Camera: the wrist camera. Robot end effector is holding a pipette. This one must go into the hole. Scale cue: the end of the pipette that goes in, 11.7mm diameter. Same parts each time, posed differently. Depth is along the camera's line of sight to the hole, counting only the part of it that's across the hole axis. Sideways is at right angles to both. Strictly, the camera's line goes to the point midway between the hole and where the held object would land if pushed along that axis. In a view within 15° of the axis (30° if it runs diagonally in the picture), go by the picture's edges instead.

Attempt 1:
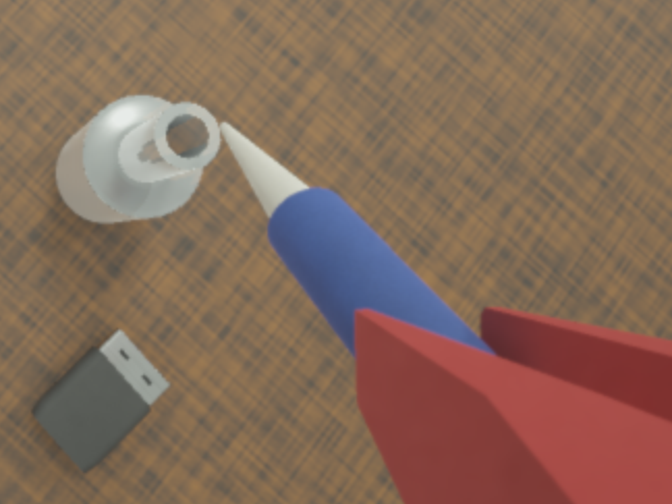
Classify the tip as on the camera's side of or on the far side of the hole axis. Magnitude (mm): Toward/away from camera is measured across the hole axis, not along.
far side, 3.9 mm
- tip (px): (223,126)
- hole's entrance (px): (187,136)
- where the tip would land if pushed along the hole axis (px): (202,135)

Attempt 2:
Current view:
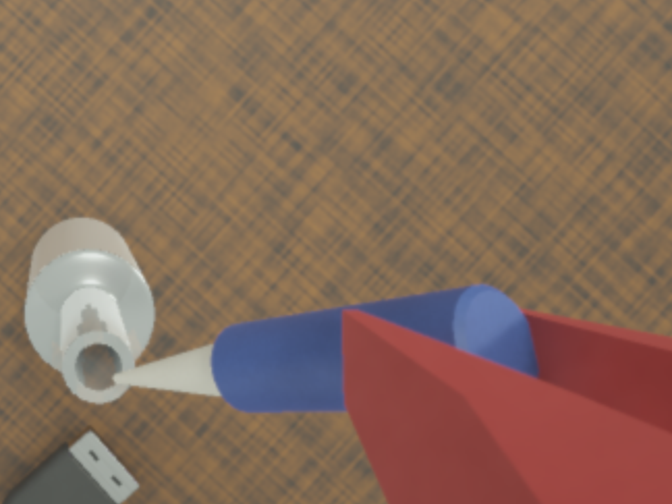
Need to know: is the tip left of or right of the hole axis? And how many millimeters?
right, 4.1 mm
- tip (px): (117,378)
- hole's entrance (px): (98,367)
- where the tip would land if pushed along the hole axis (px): (114,365)

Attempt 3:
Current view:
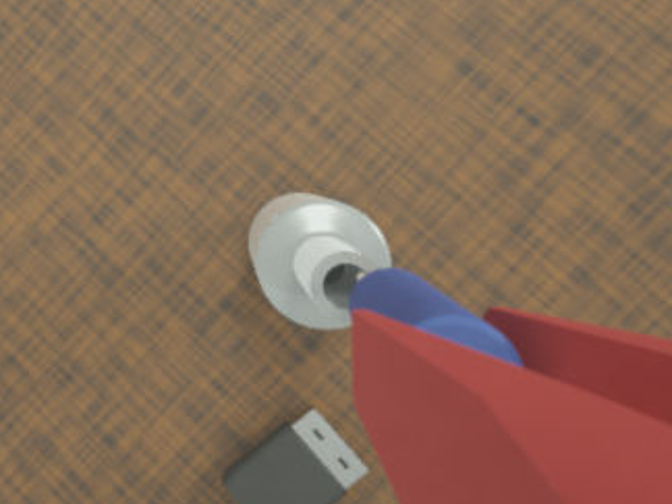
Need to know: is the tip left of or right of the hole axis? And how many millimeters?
right, 3.3 mm
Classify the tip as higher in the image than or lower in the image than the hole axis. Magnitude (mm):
higher, 3.0 mm
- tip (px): (361,277)
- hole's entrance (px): (347,286)
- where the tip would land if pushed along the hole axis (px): (360,275)

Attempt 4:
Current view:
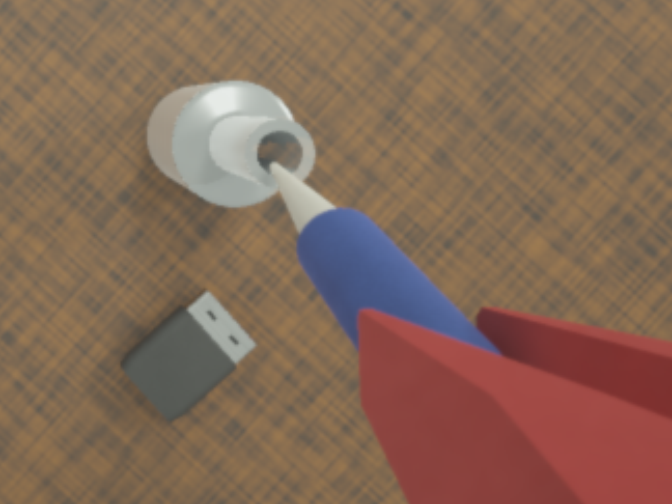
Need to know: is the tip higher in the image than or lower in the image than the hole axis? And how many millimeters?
lower, 3.7 mm
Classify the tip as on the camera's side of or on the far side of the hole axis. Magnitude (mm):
camera's side, 2.2 mm
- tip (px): (274,166)
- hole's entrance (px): (279,153)
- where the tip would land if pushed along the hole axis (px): (268,165)

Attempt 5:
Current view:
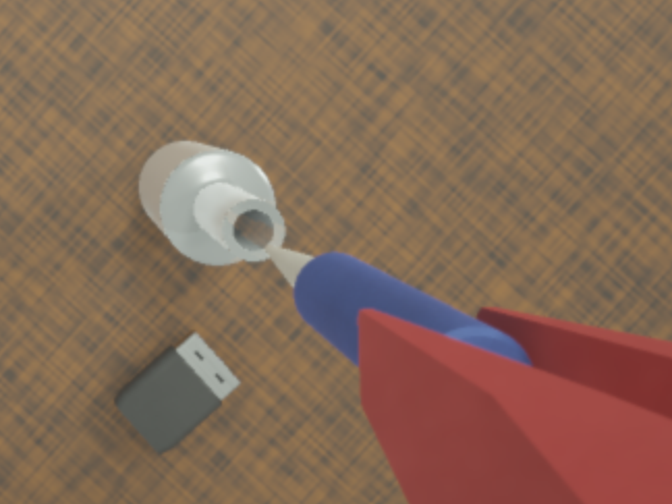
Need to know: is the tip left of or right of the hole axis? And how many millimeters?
left, 2.9 mm
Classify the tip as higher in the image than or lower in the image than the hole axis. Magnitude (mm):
lower, 0.6 mm
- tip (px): (269,249)
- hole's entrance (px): (253,230)
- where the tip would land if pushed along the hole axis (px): (244,232)

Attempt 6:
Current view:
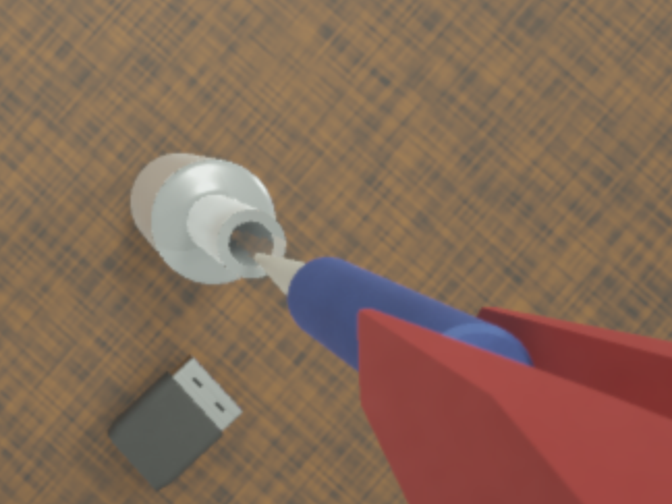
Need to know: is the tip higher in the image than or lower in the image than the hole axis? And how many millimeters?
lower, 2.1 mm
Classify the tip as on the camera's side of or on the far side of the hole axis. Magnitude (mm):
far side, 1.7 mm
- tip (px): (258,257)
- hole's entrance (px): (251,243)
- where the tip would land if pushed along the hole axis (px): (252,253)

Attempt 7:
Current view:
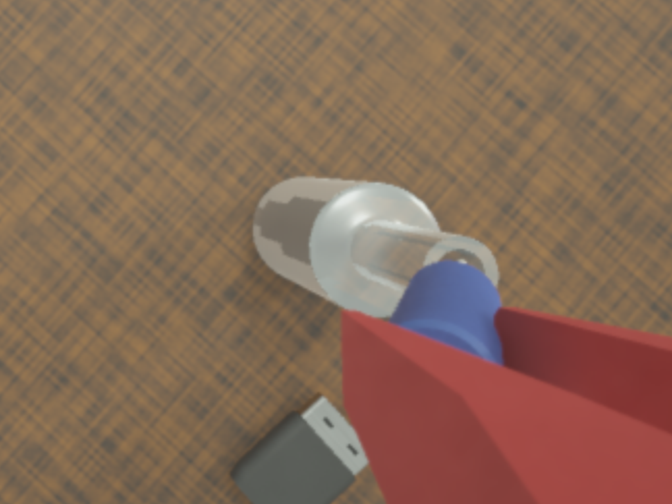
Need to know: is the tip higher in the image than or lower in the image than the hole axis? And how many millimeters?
higher, 2.4 mm
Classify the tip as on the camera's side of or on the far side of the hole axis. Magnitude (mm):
camera's side, 0.7 mm
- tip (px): (461,264)
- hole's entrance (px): (460,273)
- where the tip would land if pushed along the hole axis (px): (460,264)
